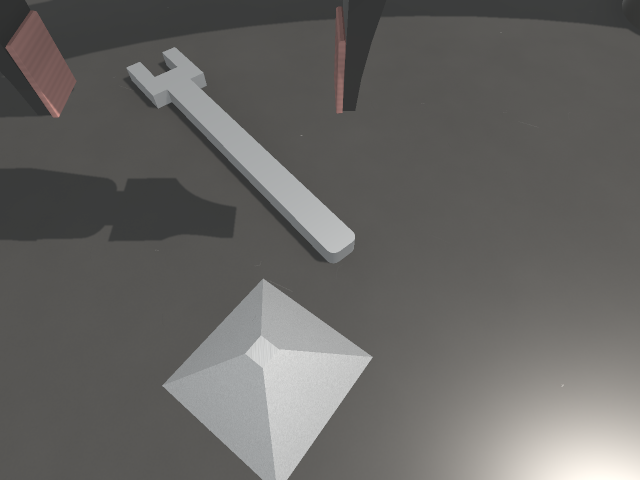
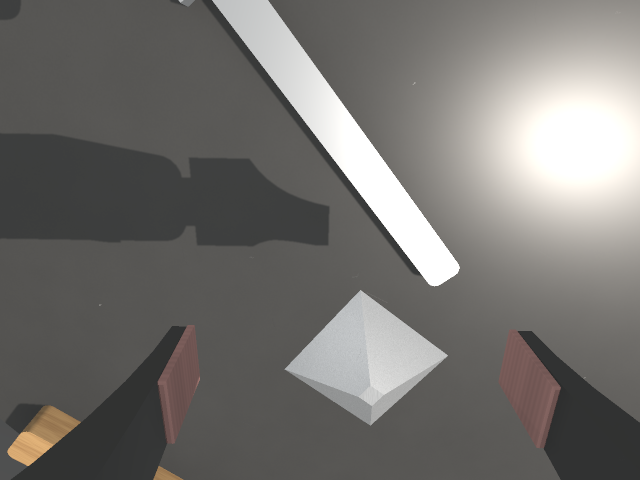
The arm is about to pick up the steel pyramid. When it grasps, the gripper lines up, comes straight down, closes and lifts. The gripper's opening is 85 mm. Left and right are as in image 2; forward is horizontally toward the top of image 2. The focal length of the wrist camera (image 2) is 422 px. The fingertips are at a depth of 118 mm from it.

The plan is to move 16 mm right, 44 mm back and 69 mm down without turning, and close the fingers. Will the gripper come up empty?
Yes.

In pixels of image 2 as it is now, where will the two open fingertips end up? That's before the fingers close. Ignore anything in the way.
(280, 340) and (461, 343)

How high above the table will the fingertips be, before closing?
11 mm

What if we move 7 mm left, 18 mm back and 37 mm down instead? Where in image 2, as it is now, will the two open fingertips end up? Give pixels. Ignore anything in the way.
(211, 331) and (436, 334)

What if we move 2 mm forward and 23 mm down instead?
(216, 302) and (475, 306)

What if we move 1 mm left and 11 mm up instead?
(182, 378) and (516, 382)

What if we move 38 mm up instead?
(146, 469) and (580, 474)

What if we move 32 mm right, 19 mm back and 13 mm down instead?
(315, 375) and (576, 379)

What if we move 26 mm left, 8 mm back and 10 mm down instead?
(123, 353) and (400, 357)

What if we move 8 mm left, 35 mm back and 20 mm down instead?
(200, 399) and (440, 402)
